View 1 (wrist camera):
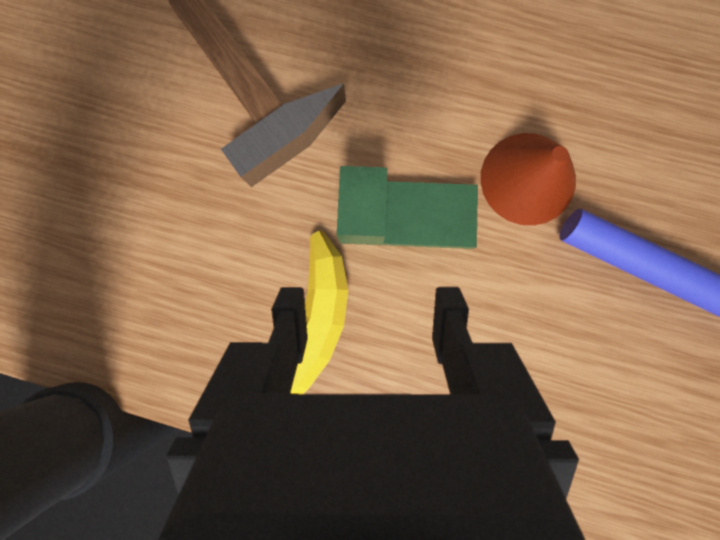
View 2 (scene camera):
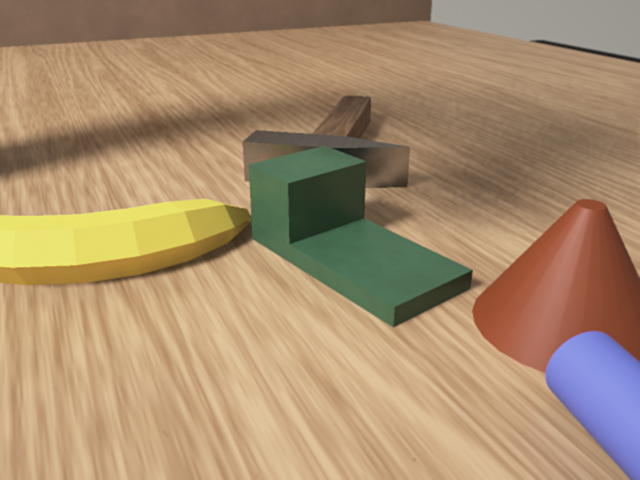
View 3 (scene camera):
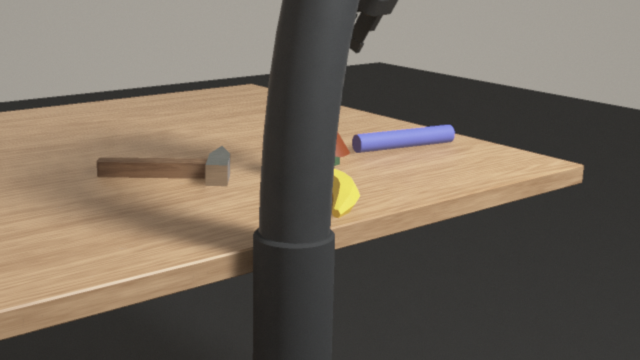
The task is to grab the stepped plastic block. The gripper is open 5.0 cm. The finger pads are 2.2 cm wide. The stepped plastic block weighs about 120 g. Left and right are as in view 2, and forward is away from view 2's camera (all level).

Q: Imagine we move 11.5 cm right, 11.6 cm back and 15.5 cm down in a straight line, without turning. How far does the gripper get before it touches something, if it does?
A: All the way
